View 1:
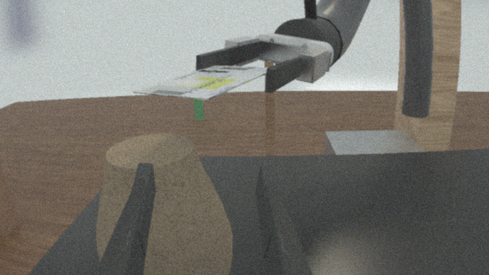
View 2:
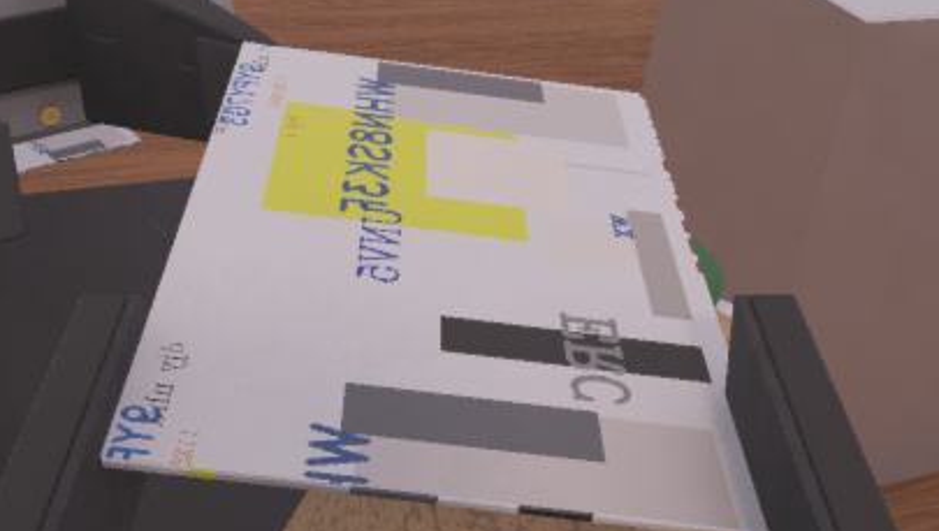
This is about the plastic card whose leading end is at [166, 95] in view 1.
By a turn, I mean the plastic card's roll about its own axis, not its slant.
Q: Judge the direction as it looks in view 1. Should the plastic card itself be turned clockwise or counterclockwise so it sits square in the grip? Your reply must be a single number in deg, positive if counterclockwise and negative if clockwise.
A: -8

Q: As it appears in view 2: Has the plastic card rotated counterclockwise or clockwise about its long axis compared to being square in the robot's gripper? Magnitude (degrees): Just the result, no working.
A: Clockwise, 8 deg

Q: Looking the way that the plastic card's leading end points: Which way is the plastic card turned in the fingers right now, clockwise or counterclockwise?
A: Clockwise

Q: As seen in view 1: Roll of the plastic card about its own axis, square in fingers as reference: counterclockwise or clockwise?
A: Counterclockwise
